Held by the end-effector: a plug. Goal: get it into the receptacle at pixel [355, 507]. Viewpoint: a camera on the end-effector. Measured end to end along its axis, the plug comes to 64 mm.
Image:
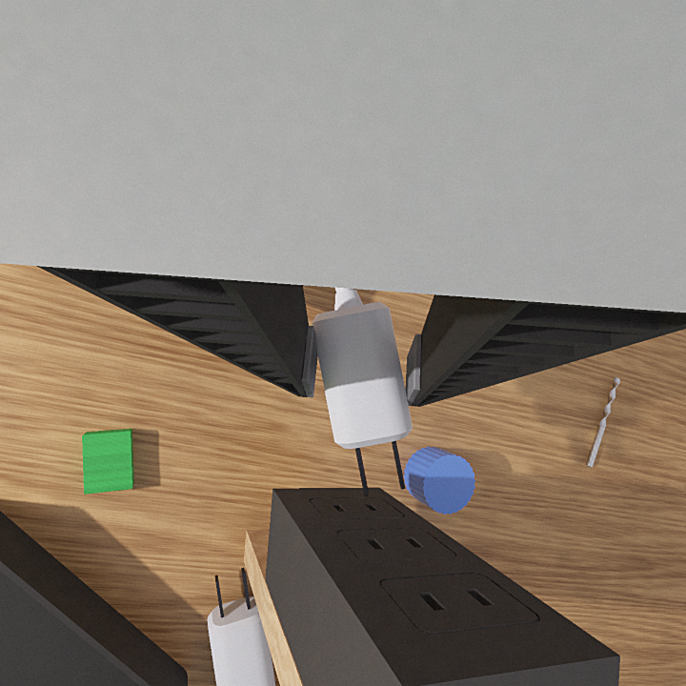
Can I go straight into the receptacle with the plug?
No. Tilt the plug's rear end 15 degrees right and 4 degrees to the far side, pivoting on its tip. Turn it 21 degrees counterclockwise, as seen from its rear end. Move the plug 10 mm left and 10 mm to the far side. Then guide it straight in.
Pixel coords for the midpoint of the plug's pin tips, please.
[384, 490]
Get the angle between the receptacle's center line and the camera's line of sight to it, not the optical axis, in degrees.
73 degrees
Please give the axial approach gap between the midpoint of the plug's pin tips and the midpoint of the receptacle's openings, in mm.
10 mm
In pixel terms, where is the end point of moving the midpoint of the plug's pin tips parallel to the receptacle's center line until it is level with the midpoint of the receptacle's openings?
[382, 519]
